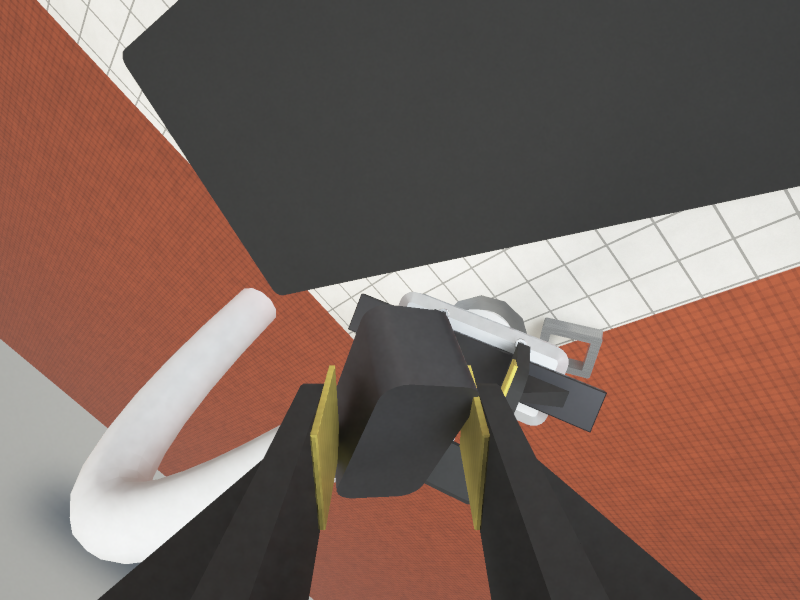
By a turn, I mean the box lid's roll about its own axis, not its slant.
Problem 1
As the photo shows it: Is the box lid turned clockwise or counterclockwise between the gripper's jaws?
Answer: Clockwise

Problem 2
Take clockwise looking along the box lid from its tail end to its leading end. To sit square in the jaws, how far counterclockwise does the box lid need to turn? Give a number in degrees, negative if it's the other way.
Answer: 19

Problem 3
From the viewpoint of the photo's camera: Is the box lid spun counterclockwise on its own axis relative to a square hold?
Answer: No

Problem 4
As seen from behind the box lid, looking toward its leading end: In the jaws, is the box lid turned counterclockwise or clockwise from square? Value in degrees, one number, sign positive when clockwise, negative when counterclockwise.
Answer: 19
